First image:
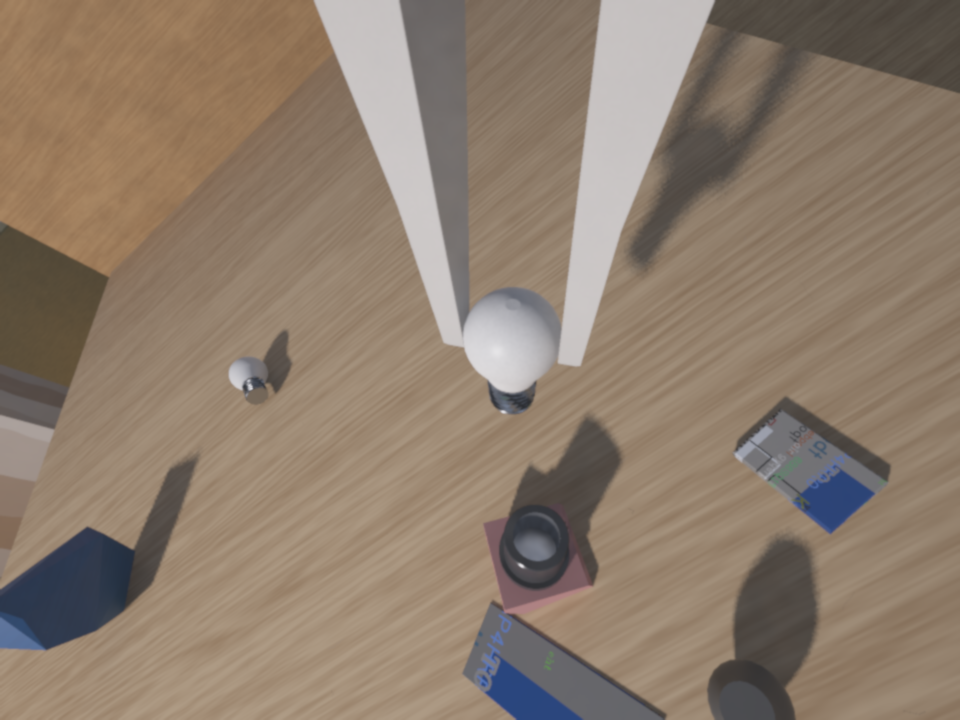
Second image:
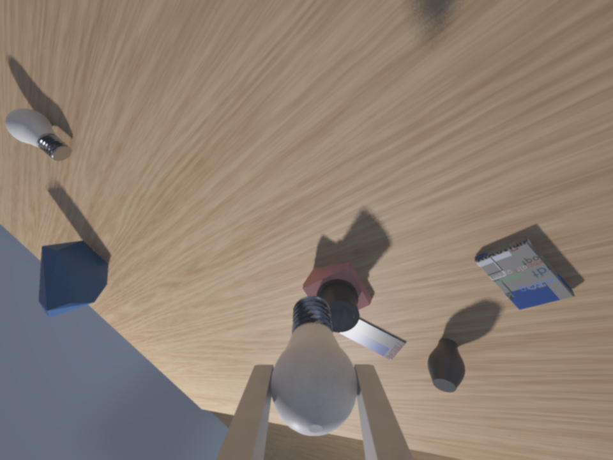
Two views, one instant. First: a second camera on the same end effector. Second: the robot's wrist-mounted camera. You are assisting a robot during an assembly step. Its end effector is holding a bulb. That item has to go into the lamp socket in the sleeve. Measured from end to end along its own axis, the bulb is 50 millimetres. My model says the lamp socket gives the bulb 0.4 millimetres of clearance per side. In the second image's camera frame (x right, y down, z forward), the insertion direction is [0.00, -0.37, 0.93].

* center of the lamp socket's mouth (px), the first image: (536, 535)
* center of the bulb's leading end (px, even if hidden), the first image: (511, 394)
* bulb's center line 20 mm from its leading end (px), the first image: (512, 365)
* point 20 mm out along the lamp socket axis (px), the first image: (539, 516)
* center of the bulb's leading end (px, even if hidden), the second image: (311, 309)
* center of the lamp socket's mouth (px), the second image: (339, 317)
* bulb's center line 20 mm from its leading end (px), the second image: (312, 345)
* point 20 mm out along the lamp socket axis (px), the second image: (343, 340)
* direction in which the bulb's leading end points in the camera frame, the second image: [-0.02, -0.46, 0.89]
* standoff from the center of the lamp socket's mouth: 38 mm
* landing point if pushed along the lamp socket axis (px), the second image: (311, 268)
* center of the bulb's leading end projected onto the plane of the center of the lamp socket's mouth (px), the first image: (510, 445)
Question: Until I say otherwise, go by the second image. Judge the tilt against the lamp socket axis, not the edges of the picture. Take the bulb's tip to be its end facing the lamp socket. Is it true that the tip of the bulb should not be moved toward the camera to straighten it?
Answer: Yes
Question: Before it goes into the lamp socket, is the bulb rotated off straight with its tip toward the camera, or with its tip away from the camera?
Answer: It's rotated with its tip toward the camera.
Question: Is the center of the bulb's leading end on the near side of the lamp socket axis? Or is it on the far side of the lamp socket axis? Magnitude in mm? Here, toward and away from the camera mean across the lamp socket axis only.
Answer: 36 mm to the near side
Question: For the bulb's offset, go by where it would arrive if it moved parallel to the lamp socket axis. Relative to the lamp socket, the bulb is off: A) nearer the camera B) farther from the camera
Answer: A
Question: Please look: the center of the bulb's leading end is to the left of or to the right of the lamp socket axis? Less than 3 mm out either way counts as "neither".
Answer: left
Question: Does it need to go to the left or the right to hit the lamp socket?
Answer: right
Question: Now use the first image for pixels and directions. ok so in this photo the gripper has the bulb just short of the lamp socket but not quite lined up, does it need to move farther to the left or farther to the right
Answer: farther to the right
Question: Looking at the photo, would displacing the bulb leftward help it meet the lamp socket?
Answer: No
